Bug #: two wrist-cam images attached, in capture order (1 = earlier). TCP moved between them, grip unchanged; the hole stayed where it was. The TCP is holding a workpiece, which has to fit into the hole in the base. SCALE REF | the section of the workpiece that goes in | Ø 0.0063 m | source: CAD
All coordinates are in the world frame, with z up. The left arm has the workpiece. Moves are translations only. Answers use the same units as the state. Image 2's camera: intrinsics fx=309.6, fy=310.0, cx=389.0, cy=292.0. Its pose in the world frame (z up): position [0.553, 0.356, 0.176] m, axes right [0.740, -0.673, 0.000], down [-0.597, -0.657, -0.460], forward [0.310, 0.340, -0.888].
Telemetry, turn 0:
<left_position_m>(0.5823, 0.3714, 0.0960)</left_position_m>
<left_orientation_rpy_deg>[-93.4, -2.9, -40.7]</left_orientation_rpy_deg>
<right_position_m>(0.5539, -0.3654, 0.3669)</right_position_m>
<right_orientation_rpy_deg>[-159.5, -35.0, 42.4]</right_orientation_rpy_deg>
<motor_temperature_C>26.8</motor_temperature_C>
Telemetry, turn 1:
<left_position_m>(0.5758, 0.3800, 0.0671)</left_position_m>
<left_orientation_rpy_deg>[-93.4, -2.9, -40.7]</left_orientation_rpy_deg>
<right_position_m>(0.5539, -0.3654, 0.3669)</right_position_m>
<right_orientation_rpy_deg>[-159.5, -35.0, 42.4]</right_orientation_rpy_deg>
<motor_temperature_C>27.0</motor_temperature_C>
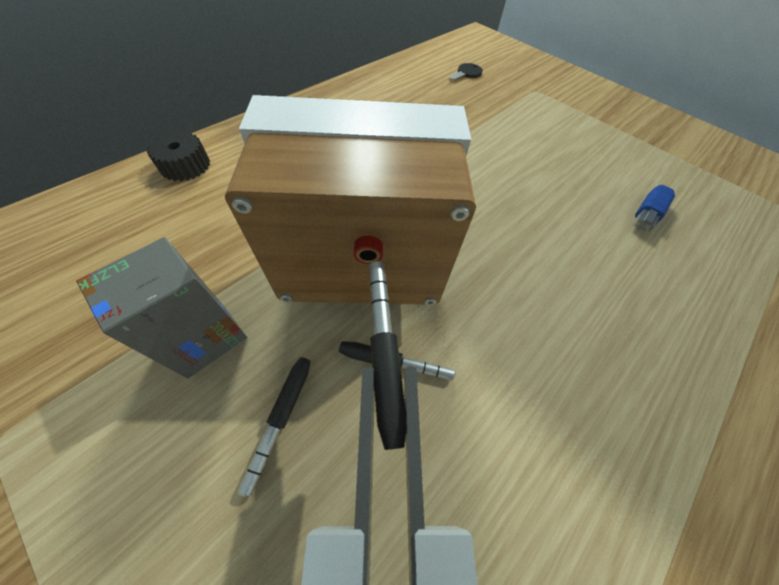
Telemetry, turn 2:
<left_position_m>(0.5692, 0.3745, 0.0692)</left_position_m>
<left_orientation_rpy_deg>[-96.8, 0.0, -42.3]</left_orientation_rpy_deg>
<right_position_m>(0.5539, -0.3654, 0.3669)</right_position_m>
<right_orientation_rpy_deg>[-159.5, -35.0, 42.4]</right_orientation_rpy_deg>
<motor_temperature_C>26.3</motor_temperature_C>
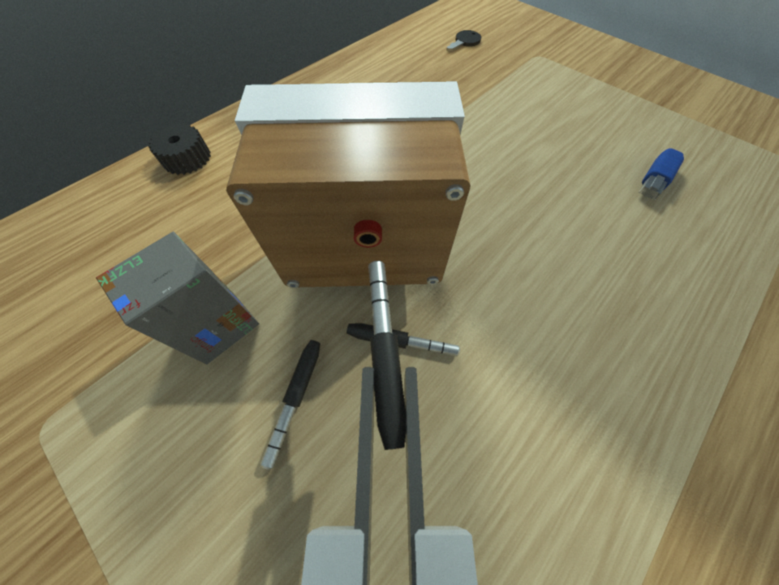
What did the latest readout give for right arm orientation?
[-159.5, -35.0, 42.4]
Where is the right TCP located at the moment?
(0.5539, -0.3654, 0.3669)
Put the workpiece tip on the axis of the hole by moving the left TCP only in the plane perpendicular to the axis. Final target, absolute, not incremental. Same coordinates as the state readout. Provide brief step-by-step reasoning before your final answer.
Now at (0.5692, 0.3745, 0.0692)
Move by (-0.0025, 0.0022, -0.0001)
x: 0.5692 - 0.0025 = 0.5667
y: 0.3745 + 0.0022 = 0.3767
z: 0.0692 - 0.0001 = 0.0691
=> (0.5667, 0.3767, 0.0691)
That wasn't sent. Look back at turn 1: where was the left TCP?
(0.5758, 0.3800, 0.0671)
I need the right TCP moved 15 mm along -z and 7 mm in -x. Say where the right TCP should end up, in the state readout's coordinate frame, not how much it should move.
(0.5469, -0.3654, 0.3519)
